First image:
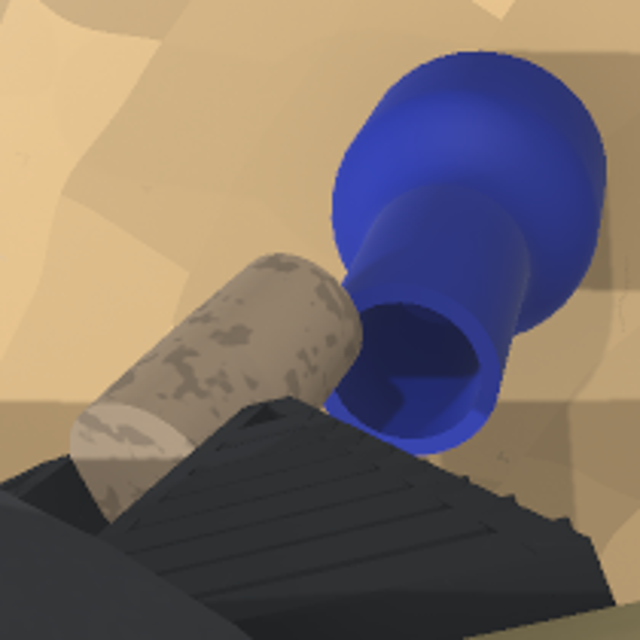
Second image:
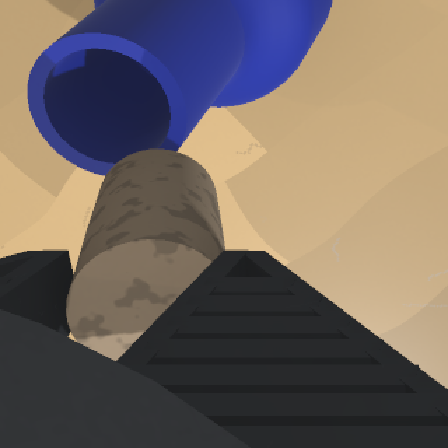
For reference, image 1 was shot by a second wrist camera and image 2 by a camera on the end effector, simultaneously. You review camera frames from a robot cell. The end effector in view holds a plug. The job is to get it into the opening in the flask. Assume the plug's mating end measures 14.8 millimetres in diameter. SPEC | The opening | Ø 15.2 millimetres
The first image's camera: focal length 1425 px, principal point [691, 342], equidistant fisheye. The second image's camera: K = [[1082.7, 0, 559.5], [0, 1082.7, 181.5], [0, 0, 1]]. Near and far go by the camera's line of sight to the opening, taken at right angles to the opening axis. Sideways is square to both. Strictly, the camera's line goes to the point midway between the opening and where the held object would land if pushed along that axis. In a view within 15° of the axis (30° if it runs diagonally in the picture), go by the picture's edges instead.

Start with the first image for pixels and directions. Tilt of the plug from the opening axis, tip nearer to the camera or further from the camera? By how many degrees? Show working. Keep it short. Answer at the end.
Tip at [298, 316]
20 mm back along its center line: [186, 439]
If it were straight, that would be at [240, 423]
The difference has a component of 44.1 px further from the camera
At about 9.84 px/mm, that's 44.1 / 9.84 = 4.5 mm
Its back end leans asin(4.5 / 20) = 13° that way, so its tip points nearer to the camera
Final answer: 13 degrees nearer
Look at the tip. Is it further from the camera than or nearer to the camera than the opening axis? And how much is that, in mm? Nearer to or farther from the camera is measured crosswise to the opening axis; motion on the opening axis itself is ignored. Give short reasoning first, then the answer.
The first image: tip at [298, 316], opening at [404, 372]
The second image: tip at [159, 200], opening at [107, 107]
Let g be the gap along the axis, d the offset away from the first image's camera, and s the offset to the right in the first image
s ≈ -11.5 mm
In the first image it looks -1.3 mm out along the axis: 0.5 g + 0.86 d + 0.07 s = -1.3
In the second image it looks 4.6 mm out along the axis: 0.53 g - 0.85 d + 0.04 s = 4.6
Solving: g = 4.5 mm, d = -3.2 mm
Final answer: 3.2 mm nearer
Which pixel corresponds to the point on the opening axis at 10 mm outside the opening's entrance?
[385, 423]
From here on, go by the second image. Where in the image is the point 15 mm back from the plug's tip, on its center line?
[154, 257]
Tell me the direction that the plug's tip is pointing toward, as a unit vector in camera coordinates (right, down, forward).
[-0.29, -0.41, 0.87]
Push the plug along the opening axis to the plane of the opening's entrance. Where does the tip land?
[170, 183]
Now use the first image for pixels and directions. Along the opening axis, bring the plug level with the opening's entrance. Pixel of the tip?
[309, 296]
